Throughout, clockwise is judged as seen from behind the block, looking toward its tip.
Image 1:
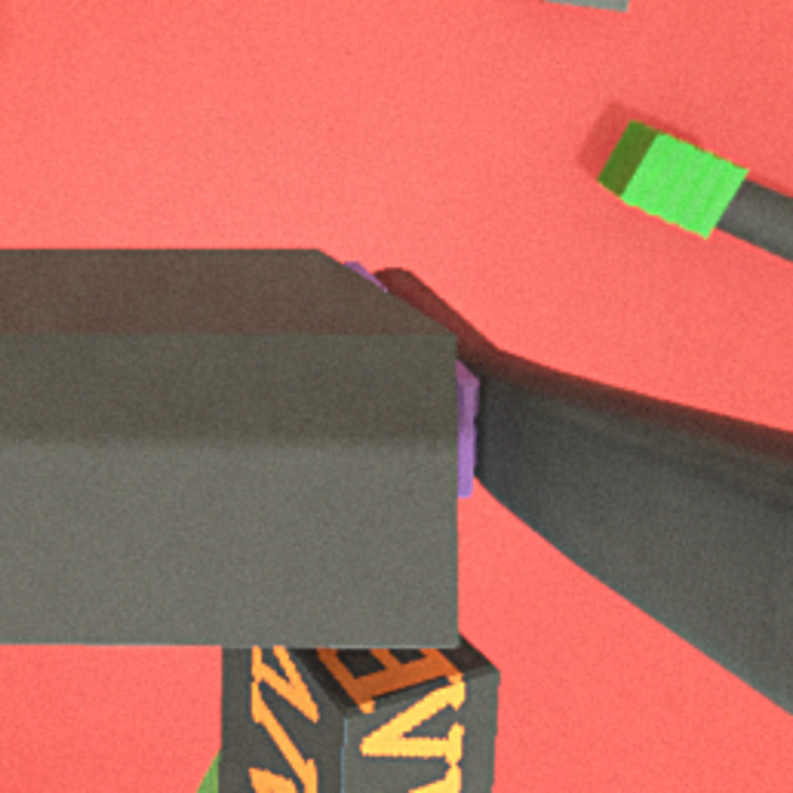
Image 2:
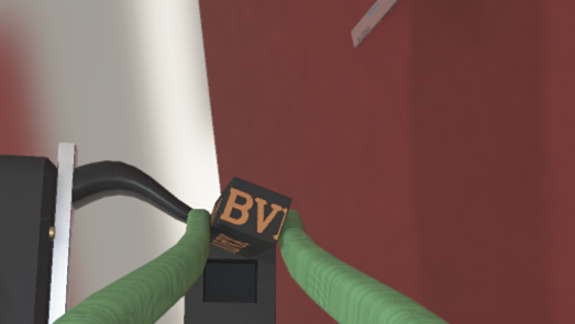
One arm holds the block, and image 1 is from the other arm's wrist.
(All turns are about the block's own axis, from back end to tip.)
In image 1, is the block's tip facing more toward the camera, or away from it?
Toward
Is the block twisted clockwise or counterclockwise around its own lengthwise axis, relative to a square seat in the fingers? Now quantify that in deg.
18.9° clockwise
